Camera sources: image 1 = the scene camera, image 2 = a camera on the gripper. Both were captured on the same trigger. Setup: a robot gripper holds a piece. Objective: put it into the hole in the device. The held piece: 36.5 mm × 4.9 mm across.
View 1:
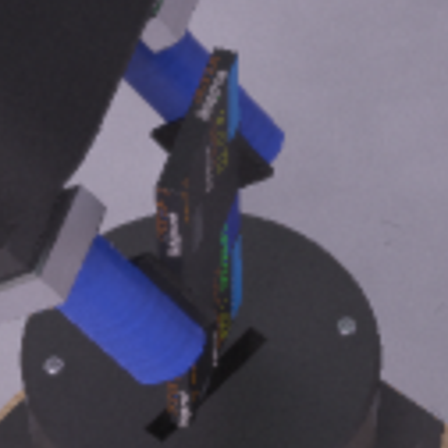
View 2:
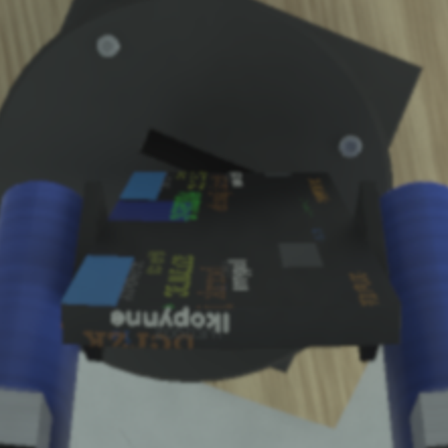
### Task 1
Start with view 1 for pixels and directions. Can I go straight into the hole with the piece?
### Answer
No. Twist the piece 23° clockwise, as seen from its rear end. Then slide it straight in.
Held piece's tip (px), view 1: (206, 359)
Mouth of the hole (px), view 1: (207, 382)
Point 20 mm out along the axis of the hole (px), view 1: (205, 330)
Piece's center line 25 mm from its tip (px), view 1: (203, 291)
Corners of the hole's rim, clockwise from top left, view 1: (144, 428), (250, 325), (268, 338), (162, 441)
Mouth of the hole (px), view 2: (230, 176)
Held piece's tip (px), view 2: (231, 185)
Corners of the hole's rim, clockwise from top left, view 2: (149, 128), (321, 197), (310, 222), (139, 152)
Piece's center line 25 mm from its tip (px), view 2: (231, 215)
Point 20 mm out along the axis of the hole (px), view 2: (230, 197)
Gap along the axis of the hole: 9.2 mm
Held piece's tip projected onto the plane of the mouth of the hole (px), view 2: (231, 176)
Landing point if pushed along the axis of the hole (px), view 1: (207, 383)
